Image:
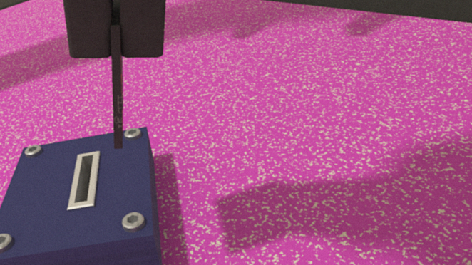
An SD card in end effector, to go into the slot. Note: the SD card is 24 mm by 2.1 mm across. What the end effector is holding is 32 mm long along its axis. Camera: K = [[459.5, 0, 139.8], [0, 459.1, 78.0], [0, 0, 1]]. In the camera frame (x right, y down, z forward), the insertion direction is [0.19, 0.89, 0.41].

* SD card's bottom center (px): (119, 123)
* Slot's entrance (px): (84, 177)
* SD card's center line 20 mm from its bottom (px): (117, 55)
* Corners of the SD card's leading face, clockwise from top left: (116, 102), (123, 102), (122, 149), (114, 149)
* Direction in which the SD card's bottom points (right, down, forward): [0.00, 0.90, 0.44]
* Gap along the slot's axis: 30.7 mm
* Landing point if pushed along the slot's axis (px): (140, 211)
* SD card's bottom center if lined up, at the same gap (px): (61, 98)
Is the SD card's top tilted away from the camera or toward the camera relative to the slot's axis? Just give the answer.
Toward
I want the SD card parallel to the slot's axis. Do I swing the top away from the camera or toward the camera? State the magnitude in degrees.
Away, 4°
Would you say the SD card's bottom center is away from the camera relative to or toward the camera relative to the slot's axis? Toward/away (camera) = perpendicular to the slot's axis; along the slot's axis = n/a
Toward
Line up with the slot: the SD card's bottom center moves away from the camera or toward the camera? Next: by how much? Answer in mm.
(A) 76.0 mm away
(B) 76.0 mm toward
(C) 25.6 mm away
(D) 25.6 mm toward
C
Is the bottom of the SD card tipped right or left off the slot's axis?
Left
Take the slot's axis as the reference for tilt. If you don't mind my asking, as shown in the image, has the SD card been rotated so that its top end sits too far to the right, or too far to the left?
Its top end sits 10° too far to the right.
